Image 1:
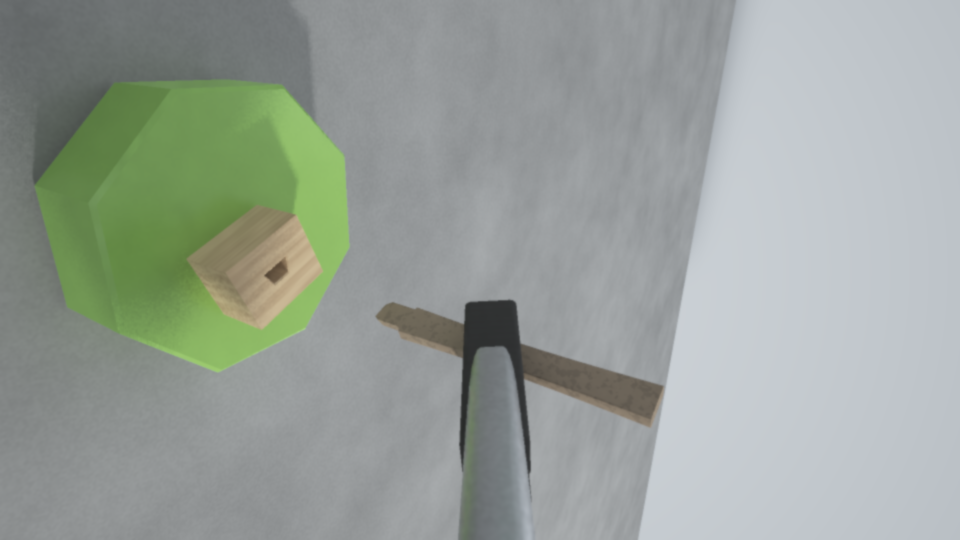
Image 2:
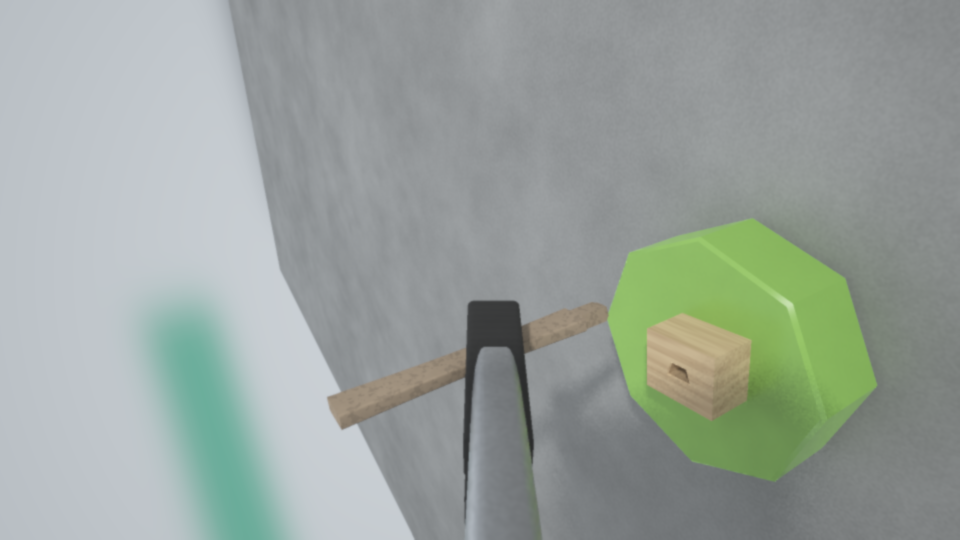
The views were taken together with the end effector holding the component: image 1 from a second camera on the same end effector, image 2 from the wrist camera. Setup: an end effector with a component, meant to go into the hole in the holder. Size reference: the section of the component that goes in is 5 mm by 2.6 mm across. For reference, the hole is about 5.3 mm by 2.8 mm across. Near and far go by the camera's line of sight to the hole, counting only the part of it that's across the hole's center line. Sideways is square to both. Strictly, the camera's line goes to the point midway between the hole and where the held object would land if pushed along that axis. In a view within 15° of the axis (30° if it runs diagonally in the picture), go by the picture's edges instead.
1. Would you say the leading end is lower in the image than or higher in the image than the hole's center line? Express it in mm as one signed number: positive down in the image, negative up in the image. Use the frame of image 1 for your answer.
1.3

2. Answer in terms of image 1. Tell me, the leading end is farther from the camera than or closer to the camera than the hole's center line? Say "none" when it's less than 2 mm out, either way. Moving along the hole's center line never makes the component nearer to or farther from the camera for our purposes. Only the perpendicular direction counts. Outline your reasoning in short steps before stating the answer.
Image 1: leading end at [381, 313], hole at [279, 272]
Image 2: leading end at [602, 308], hole at [678, 372]
Let g be the gap along the axis, d the offset away from image 1's camera, and s the offset downward in image 1
s ≈ 1.3 mm
In image 1 it looks 20.4 mm out along the axis: 0.68 g + 0.73 d - 0.01 s = 20.4
In image 2 it looks -16.8 mm across the axis (down is positive): -0.99 d + 0.16 s = -16.8
Solving: g = 11.6 mm, d = 17.2 mm
=> Farther
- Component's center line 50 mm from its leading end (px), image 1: [634, 398]
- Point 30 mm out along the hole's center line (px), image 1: [413, 316]
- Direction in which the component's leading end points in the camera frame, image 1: [-0.86, -0.22, 0.47]
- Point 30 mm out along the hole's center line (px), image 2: [559, 432]
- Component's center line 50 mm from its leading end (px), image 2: [356, 404]
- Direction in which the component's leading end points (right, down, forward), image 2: [0.86, -0.26, 0.44]
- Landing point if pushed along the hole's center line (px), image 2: [645, 291]
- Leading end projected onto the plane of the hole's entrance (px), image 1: [338, 298]
